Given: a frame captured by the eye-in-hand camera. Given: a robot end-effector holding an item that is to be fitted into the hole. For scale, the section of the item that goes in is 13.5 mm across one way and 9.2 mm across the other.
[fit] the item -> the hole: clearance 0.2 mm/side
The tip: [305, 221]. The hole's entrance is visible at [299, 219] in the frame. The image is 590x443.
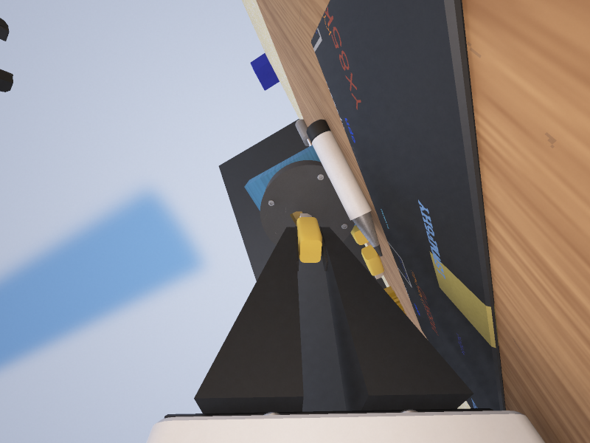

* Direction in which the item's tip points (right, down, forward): [-0.02, -0.41, 0.91]
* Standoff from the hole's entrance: 3 mm
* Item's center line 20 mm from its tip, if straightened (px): [307, 232]
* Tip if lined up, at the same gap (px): [299, 220]
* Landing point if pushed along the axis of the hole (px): [305, 219]

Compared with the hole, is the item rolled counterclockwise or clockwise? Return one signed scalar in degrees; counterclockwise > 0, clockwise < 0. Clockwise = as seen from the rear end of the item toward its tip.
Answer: -29

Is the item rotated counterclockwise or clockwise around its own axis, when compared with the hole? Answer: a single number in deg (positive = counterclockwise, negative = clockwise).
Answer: -29
